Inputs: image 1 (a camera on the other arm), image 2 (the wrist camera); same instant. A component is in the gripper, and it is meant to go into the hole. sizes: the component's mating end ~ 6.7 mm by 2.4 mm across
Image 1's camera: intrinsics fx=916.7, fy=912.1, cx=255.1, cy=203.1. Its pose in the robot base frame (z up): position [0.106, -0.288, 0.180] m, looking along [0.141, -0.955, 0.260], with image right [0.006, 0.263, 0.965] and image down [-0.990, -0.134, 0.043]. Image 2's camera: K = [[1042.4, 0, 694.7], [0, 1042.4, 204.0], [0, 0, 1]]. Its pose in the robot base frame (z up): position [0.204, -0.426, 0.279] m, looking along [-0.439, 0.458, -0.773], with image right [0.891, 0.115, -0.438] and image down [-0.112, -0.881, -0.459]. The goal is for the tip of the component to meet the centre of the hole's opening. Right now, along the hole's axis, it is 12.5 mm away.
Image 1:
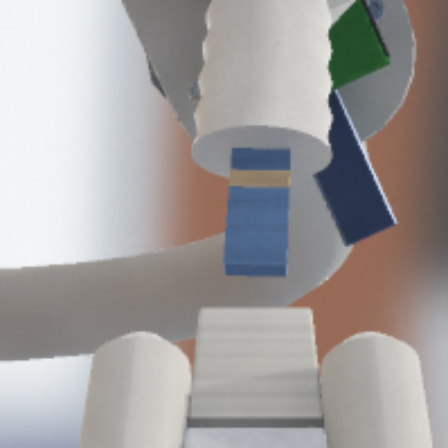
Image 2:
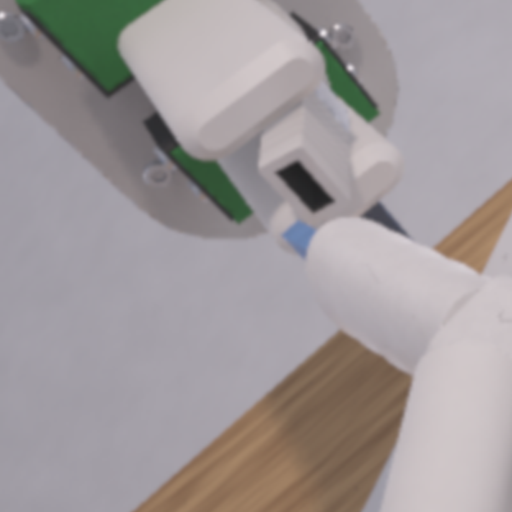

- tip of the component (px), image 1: (255, 270)
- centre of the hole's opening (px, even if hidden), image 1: (255, 336)
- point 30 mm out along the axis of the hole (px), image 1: (255, 208)
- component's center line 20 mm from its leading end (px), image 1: (262, 125)
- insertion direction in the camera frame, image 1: [0.00, 0.40, -0.92]
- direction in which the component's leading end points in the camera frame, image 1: [-0.04, 0.82, -0.57]
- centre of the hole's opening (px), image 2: (305, 187)
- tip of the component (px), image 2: (306, 247)
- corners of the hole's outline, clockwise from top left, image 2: (274, 172), (298, 159), (336, 201), (313, 214)
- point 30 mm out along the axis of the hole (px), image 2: (300, 353)
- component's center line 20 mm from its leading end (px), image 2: (389, 294)
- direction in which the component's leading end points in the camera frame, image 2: [-0.68, -0.21, 0.71]
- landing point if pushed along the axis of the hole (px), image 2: (308, 185)
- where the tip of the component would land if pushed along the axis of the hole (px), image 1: (255, 332)

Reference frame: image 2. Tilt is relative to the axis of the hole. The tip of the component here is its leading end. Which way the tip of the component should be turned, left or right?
It should be turned to the right.

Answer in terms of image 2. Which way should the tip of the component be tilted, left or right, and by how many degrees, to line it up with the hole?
Right, 23 degrees

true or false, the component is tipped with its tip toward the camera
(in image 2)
false

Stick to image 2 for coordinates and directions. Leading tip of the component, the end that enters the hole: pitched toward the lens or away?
Away

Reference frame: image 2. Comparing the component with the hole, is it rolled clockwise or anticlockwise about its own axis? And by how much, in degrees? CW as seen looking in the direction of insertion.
1° clockwise
